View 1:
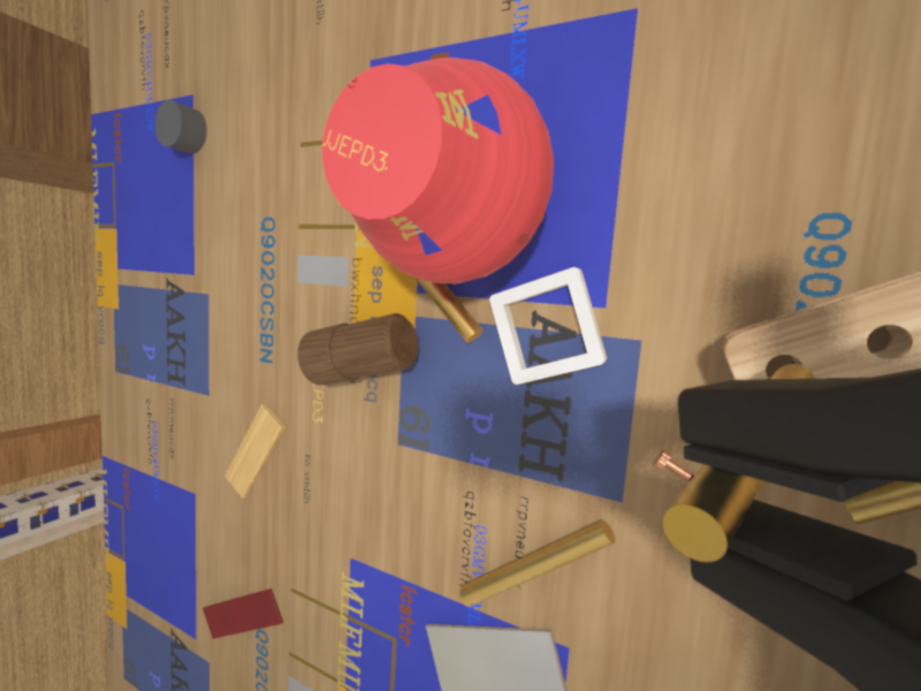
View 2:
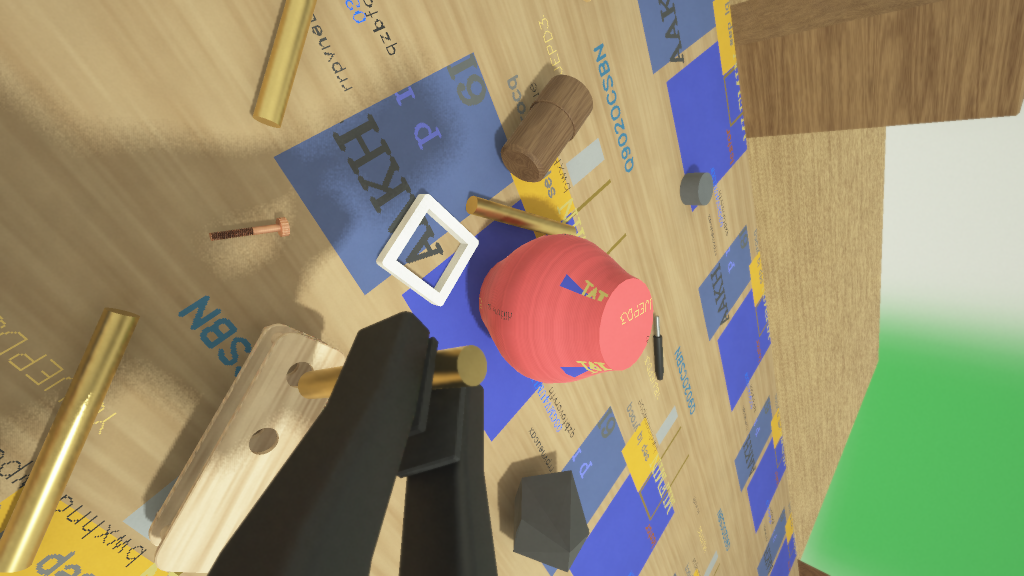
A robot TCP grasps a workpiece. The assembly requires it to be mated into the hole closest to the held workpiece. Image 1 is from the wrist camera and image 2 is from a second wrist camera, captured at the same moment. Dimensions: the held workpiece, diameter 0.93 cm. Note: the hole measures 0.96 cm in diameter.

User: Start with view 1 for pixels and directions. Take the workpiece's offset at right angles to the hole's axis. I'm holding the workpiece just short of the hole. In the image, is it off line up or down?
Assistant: down
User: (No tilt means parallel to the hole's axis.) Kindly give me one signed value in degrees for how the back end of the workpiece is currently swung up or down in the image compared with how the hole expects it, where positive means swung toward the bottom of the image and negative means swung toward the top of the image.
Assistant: +11°
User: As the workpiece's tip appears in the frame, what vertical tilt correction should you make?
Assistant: Tip tilted down
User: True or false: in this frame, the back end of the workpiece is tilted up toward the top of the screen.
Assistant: False
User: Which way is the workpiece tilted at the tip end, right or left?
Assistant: Right
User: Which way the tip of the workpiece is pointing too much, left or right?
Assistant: It points too much to the right.
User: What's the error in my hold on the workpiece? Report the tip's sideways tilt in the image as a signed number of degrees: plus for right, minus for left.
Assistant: 17°
